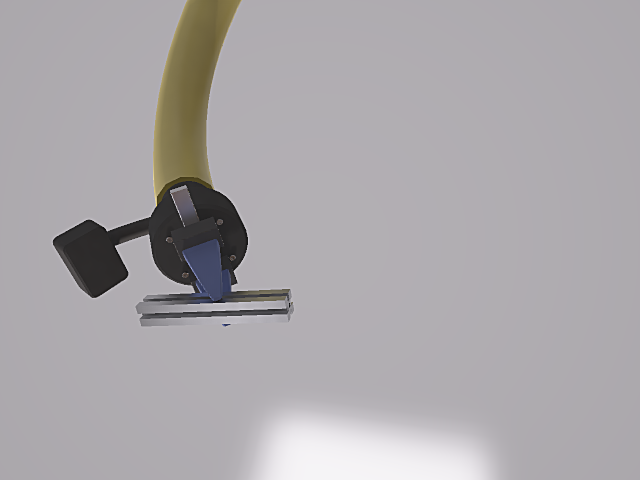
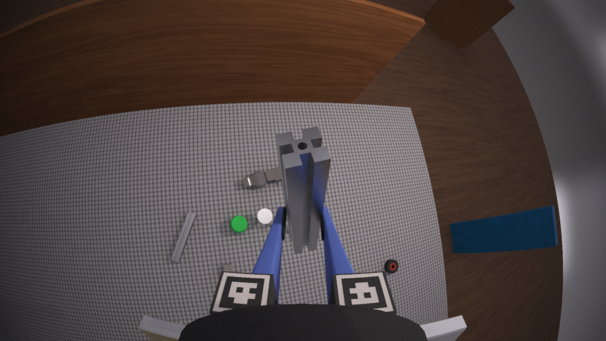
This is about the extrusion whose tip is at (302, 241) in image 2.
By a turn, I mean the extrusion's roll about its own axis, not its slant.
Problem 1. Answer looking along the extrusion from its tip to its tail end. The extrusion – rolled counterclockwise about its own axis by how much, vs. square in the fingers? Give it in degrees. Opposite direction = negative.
-15
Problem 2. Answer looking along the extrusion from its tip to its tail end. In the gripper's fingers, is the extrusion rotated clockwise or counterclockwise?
Clockwise
